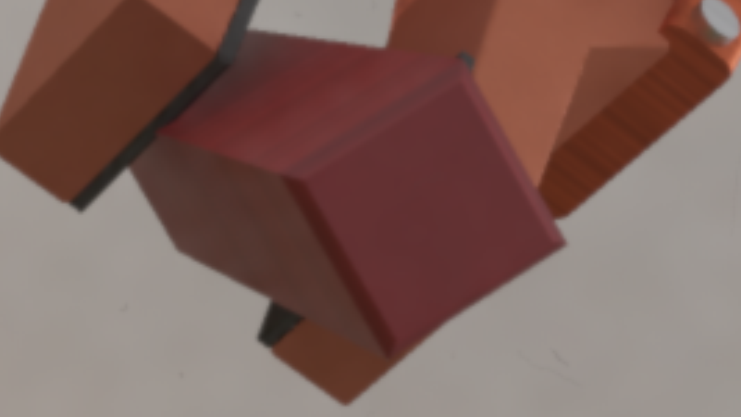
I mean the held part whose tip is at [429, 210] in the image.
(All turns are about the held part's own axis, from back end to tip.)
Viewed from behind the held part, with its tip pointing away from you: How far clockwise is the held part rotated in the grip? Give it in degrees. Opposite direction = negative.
-23
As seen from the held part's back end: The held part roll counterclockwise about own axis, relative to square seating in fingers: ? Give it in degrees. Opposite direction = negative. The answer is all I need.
23
